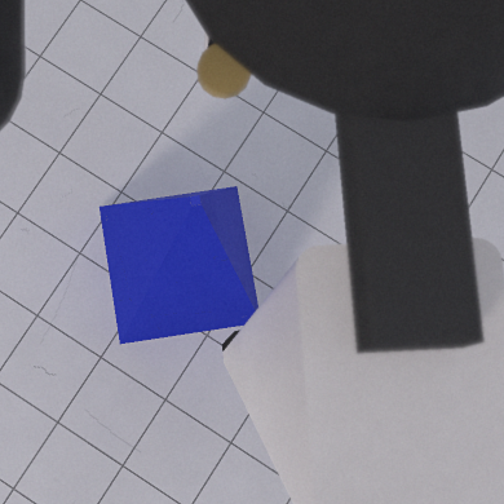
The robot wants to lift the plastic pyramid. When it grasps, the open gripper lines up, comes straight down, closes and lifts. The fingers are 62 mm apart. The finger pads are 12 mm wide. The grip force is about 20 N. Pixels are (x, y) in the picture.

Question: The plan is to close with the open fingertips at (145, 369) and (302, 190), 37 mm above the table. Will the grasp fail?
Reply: Yes
